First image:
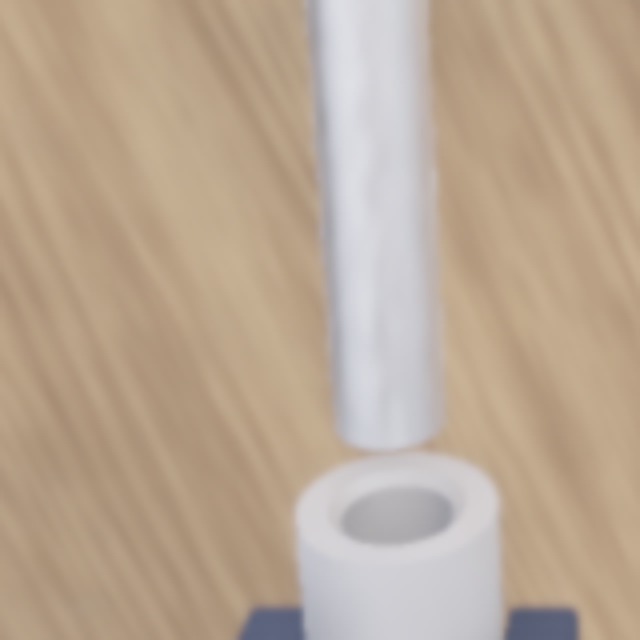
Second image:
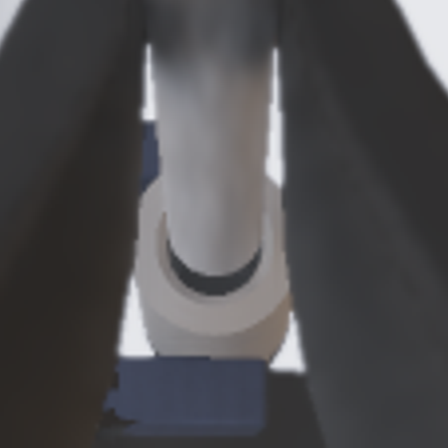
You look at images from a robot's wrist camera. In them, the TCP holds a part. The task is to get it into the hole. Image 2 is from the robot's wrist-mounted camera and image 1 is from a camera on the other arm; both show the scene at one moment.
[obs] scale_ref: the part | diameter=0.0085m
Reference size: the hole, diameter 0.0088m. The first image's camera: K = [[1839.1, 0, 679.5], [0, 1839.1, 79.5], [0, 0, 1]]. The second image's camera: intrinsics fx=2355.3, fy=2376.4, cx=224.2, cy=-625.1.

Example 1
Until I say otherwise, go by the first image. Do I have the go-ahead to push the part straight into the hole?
Yes. It's lined up and straight, so push it straight in.
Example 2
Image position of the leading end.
[390, 420]
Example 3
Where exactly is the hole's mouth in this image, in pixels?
[397, 505]
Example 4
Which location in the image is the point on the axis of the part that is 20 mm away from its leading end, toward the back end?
[376, 179]
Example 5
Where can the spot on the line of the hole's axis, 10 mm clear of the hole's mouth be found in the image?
[389, 392]
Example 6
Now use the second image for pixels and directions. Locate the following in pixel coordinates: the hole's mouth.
[214, 242]
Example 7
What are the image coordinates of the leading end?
[215, 224]
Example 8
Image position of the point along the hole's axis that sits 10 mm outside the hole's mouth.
[214, 220]
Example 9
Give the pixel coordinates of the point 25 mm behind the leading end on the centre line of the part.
[214, 161]
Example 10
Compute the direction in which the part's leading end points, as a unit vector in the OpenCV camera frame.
[0.00, 0.50, 0.86]
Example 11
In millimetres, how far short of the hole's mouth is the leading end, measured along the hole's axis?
8 mm
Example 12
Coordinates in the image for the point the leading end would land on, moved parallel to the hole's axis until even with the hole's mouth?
[215, 241]
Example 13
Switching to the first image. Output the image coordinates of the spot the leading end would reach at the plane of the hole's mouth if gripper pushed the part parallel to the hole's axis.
[395, 505]
